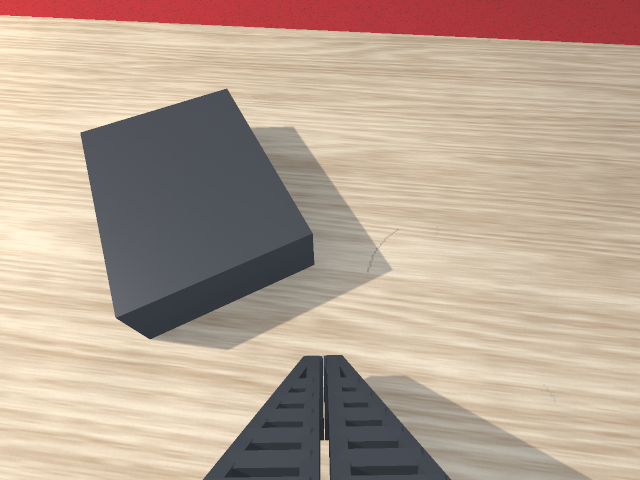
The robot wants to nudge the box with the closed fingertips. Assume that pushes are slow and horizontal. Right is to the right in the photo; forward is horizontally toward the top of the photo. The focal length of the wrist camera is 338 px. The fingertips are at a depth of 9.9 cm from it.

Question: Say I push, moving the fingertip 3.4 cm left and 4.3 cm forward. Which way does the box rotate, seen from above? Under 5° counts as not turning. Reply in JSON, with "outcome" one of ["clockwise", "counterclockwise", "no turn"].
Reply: {"outcome": "no turn"}

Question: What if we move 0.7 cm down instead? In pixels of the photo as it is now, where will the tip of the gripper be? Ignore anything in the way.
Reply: (323, 370)
